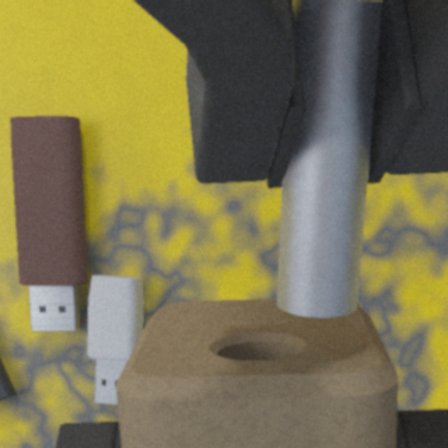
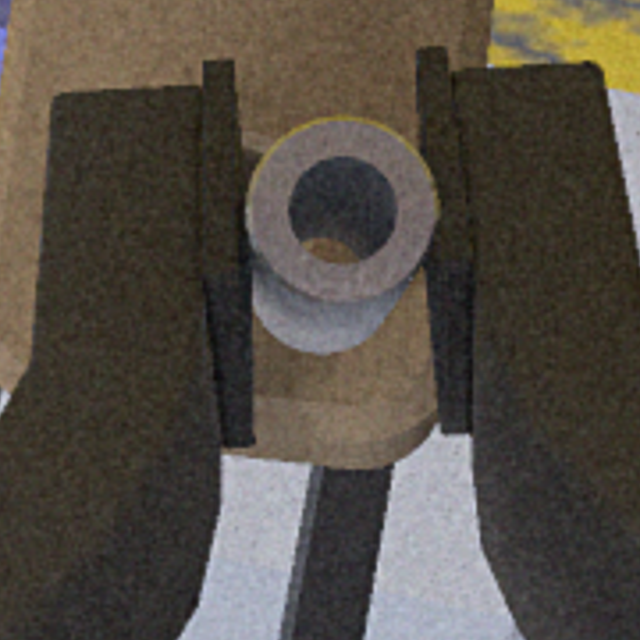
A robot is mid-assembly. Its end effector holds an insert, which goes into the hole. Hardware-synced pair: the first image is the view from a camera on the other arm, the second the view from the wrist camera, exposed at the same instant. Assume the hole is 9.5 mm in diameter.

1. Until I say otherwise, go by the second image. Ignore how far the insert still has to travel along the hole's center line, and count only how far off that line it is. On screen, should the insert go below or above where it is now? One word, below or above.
above
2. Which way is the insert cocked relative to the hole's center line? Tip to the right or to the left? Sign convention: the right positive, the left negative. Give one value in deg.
-3
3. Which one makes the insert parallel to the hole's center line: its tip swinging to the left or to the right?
Right
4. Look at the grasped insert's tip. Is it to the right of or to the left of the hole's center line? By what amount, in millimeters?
6.0 mm right
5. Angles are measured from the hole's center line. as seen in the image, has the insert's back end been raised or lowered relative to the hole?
it's been lowered.
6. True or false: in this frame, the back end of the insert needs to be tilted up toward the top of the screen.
True
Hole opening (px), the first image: (258, 345)
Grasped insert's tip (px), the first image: (316, 304)
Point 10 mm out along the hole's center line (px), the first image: (255, 257)
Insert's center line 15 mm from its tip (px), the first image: (326, 158)
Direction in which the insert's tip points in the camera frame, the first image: [-0.03, 0.90, 0.43]
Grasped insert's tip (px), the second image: (322, 279)
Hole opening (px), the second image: (225, 217)
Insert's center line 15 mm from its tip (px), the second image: (331, 248)
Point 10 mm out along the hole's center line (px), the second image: (214, 181)
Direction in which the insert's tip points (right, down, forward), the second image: [-0.03, 0.17, 0.99]
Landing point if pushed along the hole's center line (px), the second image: (323, 295)
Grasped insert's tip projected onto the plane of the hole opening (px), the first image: (316, 355)
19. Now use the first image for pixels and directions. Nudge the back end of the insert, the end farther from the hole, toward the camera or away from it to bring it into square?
Away from it
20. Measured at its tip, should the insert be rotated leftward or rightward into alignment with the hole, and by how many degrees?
Rightward, 3°
